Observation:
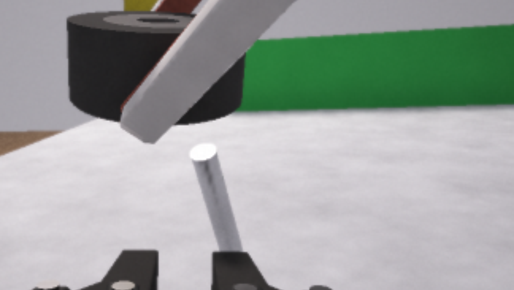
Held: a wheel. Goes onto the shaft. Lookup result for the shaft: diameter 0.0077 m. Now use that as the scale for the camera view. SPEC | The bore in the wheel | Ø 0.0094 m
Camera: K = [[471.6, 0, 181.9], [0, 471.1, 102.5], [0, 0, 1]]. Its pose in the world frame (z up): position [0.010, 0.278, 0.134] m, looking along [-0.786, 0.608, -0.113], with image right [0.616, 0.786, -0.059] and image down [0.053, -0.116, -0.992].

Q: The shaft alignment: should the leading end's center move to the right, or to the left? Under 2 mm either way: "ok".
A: Right

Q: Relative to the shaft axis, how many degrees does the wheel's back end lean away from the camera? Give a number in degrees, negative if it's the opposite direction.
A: 10

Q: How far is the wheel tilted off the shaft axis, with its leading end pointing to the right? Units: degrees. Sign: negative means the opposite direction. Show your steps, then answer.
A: Leading end at (156, 98)
10 mm back along its center line: (157, 55)
If it were straight, that would be at (143, 59)
The difference has a component of 14.3 px to the right
At about 4.55 px/mm, that's 14.3 / 4.55 = 3.1 mm
Its back end leans asin(3.1 / 10) = 18° that way, so its leading end points to the left
=> -18

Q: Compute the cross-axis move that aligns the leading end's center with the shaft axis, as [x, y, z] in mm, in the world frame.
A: [-9.9, 14.1, 7.9]

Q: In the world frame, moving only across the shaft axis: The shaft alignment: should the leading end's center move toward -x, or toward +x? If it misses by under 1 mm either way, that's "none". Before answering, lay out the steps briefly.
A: Move to the right ≈ 7.5 mm, along [0.56, 0.79, 0.23]
Move further from the camera ≈ 17.4 mm, along [-0.81, 0.47, 0.35]
x: 7.5 × 0.56 + 17.4 × -0.81 = -9.9 mm
=> -x

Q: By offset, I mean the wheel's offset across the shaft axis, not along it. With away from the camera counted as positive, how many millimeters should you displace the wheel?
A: 17.4 mm

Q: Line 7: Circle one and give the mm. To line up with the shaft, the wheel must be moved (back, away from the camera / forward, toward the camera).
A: Back, away from the camera, 17.4 mm

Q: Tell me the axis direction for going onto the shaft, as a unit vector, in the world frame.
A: [-0.17, 0.38, -0.91]
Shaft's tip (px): (203, 151)
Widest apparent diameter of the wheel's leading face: 172 px
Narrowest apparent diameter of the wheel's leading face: 48 px
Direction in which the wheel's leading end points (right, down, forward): [-0.04, 0.96, 0.28]
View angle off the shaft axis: 55°
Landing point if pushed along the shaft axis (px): (188, 196)
